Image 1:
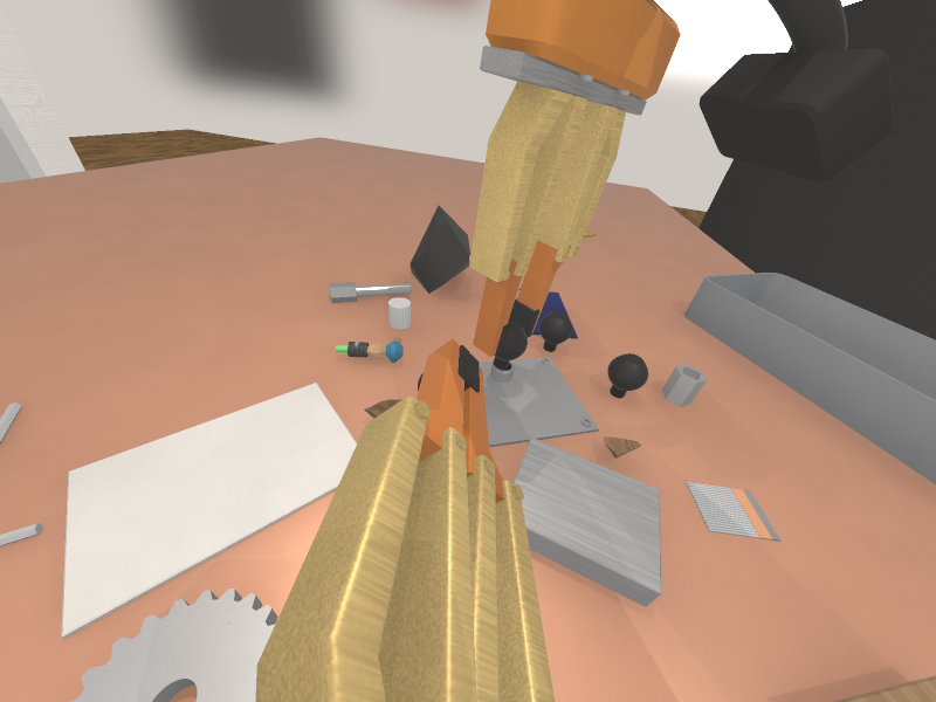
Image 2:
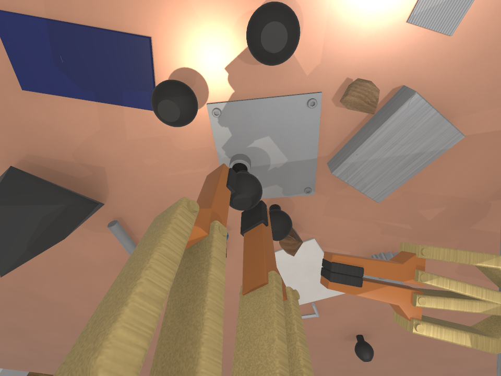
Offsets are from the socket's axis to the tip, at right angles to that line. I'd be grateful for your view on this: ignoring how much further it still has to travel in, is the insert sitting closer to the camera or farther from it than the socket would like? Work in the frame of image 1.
closer
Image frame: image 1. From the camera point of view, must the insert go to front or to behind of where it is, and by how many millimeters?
To behind, 3.5 mm
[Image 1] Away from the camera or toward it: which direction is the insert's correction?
Away from the camera.
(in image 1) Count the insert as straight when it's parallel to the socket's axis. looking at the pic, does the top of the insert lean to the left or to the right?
right
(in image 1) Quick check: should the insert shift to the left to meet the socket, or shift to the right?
It should shift to the right.
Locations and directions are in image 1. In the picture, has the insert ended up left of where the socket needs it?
Yes
